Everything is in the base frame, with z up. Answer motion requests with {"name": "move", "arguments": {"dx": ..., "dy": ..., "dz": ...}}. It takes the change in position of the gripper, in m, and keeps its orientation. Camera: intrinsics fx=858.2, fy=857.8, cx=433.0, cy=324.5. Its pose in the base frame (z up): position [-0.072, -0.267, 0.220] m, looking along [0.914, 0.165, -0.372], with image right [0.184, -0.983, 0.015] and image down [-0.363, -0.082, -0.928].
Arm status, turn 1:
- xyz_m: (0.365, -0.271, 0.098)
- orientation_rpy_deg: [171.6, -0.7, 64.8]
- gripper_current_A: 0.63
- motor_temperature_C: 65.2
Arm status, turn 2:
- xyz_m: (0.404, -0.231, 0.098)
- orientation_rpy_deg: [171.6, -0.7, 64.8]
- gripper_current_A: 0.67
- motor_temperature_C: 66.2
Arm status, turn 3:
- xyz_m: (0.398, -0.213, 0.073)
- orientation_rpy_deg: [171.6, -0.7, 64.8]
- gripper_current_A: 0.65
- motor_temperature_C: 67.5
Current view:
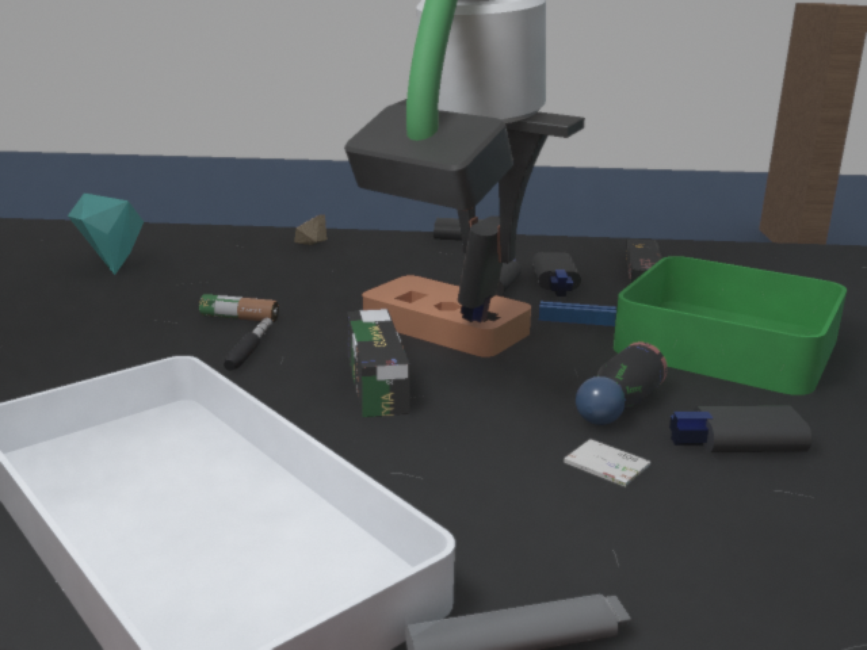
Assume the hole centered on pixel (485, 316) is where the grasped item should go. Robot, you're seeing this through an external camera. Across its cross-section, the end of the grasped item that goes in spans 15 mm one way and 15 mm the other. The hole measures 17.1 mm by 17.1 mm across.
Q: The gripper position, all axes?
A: (0.398, -0.213, 0.073)

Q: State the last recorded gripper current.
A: 0.65 A

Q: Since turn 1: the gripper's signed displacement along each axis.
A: (0.033, 0.058, -0.025)

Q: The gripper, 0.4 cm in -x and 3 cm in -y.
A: {"name": "move", "arguments": {"dx": -0.004, "dy": -0.030, "dz": 0.000}}
